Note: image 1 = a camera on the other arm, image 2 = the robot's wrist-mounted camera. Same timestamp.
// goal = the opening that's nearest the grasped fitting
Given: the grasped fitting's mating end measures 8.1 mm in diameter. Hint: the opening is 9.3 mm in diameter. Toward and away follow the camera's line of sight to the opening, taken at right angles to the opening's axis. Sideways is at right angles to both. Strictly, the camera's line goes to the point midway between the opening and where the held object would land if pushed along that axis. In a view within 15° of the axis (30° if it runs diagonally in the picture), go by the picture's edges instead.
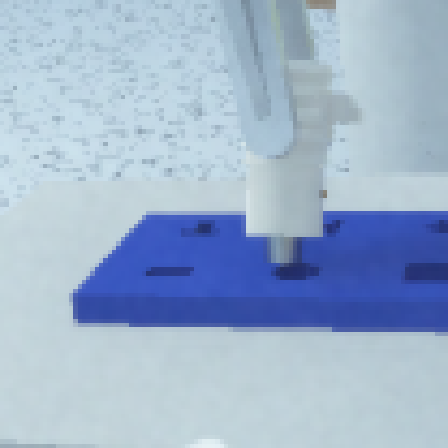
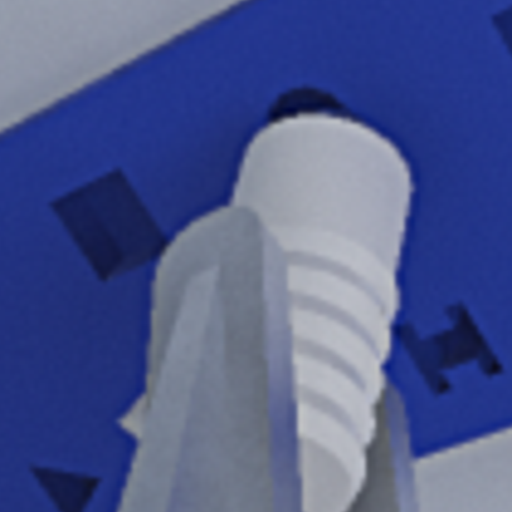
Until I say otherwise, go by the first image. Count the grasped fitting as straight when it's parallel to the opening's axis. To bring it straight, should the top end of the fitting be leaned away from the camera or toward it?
Lean it 18.5 degrees toward the camera.
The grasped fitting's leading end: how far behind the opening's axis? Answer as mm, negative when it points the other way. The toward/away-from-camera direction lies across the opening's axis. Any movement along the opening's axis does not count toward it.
2
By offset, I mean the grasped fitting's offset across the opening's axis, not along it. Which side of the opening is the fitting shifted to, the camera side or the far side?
The far side, 2 mm.
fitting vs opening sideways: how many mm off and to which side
3 mm, left
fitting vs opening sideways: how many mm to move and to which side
3 mm, right
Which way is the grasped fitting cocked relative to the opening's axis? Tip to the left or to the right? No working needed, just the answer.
Left
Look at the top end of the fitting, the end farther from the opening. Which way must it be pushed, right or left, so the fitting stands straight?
Left
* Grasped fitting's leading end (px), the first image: (282, 263)
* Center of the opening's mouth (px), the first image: (296, 271)
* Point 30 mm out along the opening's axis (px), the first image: (286, 135)
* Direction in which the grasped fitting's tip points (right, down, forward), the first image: [-0.03, 0.99, 0.13]
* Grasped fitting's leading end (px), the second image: (337, 136)
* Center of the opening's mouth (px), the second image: (310, 130)
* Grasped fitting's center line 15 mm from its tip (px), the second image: (310, 245)
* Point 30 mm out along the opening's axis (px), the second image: (194, 274)
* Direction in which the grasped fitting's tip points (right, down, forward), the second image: [0.20, -0.69, 0.70]
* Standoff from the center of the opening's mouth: 1 mm
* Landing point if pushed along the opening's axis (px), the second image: (341, 130)
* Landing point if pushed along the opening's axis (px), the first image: (283, 269)
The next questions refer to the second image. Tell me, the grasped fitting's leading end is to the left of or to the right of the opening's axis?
Right
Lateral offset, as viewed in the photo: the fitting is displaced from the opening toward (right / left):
Right
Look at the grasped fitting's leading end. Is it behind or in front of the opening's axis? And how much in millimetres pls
In front, 2 mm
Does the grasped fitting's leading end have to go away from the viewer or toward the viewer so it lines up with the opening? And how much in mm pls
Away, 2 mm
